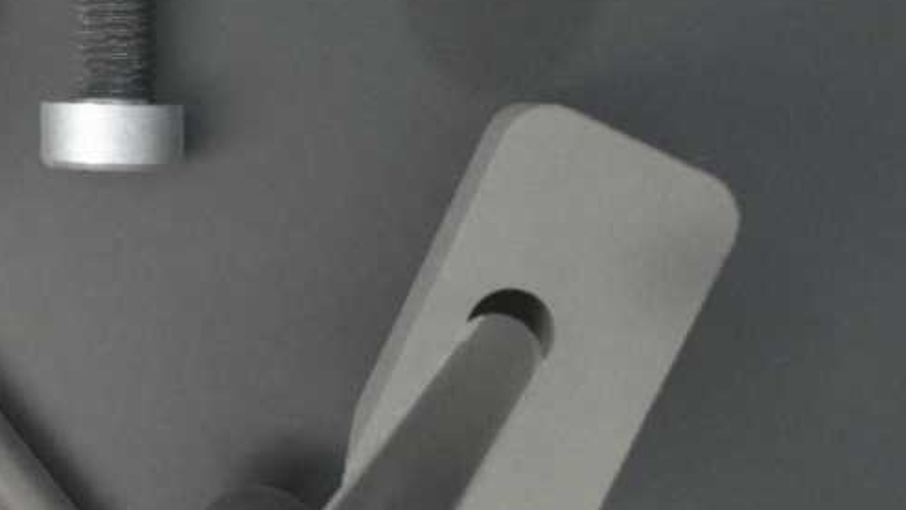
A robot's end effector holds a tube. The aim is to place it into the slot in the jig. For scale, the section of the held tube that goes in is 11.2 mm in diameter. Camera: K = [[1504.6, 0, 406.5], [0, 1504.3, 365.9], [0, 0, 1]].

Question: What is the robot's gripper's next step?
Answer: Swing the tube's rear end 17° right and 12° up in the image, pivoting on its tip. Shift the tube 0.0035 m right and 0.0025 m down in the image. Then guide it straight in.
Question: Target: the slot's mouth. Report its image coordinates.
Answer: (510, 332)
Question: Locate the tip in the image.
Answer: (499, 355)
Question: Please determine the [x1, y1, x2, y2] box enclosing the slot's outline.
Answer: [465, 288, 554, 376]
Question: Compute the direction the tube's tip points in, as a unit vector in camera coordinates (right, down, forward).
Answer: [0.29, -0.36, 0.89]
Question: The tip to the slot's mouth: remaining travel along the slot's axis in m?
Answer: Hard to tell when looking along the axis: probably 0.0170 to 0.0390 m. A look from the side would settle it.
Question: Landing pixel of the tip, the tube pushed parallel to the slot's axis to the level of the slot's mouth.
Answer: (485, 315)
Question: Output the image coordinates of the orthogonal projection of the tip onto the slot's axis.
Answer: (528, 375)
